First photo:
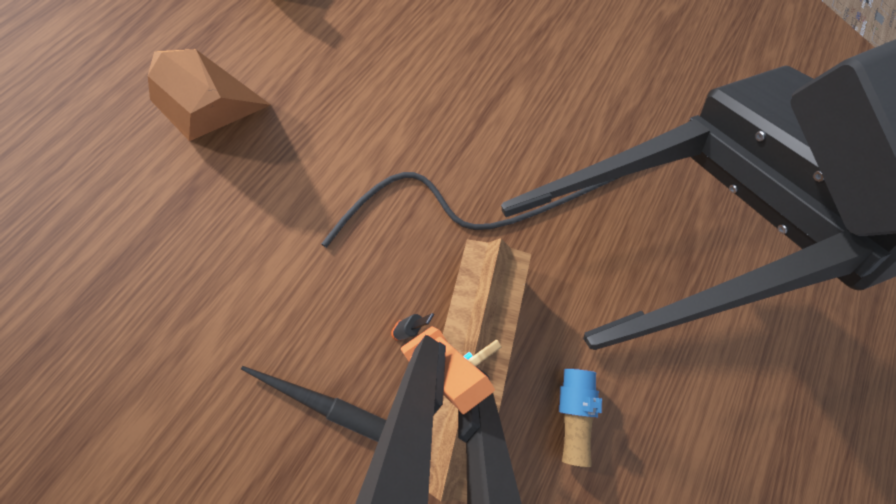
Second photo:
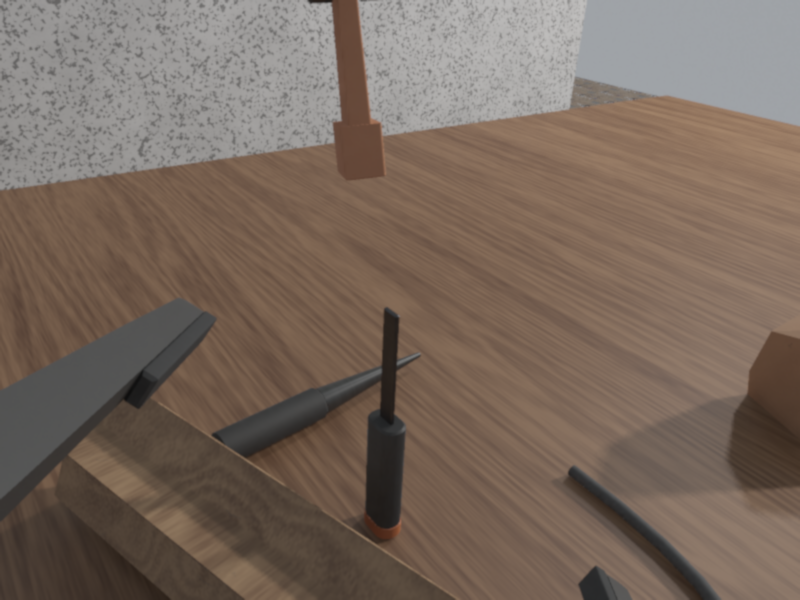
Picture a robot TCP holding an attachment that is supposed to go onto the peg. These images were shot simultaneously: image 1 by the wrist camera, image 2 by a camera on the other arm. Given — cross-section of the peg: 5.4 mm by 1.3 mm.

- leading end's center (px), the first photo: (423, 348)
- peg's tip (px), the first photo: (430, 318)
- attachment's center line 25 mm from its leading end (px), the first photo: (436, 359)
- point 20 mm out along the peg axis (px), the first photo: (443, 313)
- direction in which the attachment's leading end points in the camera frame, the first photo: [-0.20, 0.06, 0.98]
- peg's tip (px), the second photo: (391, 311)
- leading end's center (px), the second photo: (361, 174)
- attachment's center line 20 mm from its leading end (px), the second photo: (352, 88)
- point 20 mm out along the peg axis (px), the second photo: (395, 236)
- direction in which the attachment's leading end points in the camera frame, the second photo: [0.08, 0.93, 0.35]
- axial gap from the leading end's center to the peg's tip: 29.8 mm
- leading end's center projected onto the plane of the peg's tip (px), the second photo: (359, 283)
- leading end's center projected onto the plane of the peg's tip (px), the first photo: (407, 350)
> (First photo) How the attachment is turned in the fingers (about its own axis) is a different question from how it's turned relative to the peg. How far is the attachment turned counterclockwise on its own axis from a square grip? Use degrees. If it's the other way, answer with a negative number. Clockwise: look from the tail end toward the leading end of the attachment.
-23.4
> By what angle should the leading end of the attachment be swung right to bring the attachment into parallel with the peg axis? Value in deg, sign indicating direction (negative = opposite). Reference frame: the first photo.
-4.5
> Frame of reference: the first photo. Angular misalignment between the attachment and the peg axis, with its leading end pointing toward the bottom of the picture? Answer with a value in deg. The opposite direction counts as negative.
-9.5
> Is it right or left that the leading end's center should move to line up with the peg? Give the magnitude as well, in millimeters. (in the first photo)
right, 9.8 mm
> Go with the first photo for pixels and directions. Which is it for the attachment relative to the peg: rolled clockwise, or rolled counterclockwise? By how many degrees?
clockwise, 23.3 degrees
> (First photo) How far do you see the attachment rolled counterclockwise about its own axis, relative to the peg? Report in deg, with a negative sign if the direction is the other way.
-23.3
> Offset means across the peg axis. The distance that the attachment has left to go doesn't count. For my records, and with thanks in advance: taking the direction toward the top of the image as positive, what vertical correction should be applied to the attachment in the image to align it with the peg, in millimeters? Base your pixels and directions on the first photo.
+13.6 mm
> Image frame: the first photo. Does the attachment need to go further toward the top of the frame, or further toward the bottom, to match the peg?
Further toward the top
